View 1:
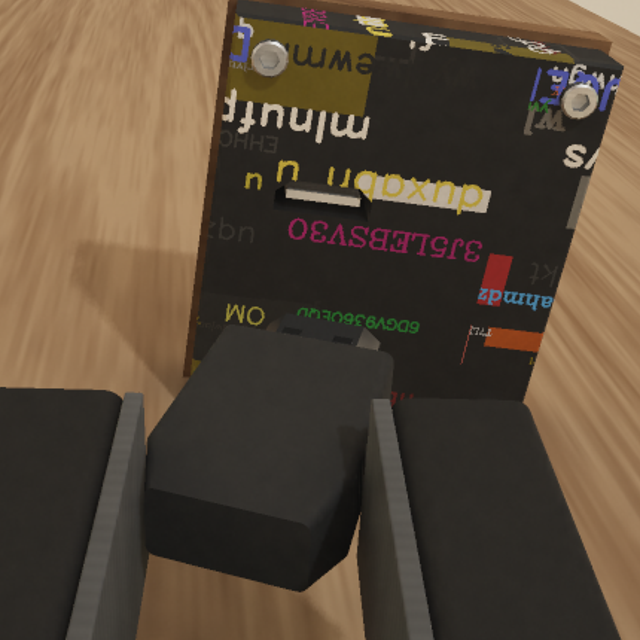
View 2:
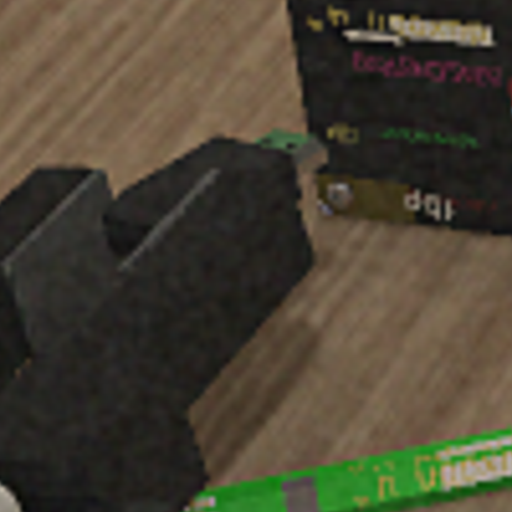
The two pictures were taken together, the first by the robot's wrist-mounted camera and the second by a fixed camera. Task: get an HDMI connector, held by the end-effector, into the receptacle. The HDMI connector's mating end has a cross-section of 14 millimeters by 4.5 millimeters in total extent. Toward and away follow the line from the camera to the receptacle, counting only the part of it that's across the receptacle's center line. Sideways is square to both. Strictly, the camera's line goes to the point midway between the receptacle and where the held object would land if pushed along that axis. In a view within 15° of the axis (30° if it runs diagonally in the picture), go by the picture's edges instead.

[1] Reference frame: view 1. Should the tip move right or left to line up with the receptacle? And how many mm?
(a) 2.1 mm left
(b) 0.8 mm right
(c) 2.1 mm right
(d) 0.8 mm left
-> c

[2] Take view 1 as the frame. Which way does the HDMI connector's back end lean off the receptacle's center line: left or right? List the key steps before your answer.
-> Tip at (324, 335)
30 mm back along its center line: (250, 487)
If it were straight, that would be at (343, 507)
The difference has a component of 90.0 px left
At about 10.7 px/mm, that's 90.0 / 10.7 = 8.4 mm
Its back end leans asin(8.4 / 30) = 16° that way, so its tip points right
Answer: left

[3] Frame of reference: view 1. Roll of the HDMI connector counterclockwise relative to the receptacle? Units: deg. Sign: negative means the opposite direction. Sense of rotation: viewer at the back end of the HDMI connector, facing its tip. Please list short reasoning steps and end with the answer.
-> Across its tip, its midline runs from (270, 325) to (380, 344)
Matched to the receptacle, that would run from (270, 320) to (379, 350)
So it's rolled about 6° counterclockwise
Answer: 6

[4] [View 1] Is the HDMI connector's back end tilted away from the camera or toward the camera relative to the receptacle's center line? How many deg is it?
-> toward, 5 degrees

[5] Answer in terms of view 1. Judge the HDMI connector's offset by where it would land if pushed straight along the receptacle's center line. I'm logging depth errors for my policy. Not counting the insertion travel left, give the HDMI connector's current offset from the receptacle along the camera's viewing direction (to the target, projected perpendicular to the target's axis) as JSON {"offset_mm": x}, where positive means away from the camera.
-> {"offset_mm": 6.0}
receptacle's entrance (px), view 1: (323, 200)
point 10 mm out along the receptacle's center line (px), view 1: (327, 228)
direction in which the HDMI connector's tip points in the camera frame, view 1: [0.29, -0.34, 0.90]
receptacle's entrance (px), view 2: (370, 38)
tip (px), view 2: (298, 143)
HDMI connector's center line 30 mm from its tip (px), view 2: (168, 221)
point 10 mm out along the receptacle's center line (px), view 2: (344, 64)
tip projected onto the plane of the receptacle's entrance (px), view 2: (373, 69)
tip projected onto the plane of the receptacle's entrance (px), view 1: (314, 238)

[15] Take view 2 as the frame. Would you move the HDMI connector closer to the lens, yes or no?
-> Yes

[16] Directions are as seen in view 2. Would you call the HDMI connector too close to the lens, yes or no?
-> No
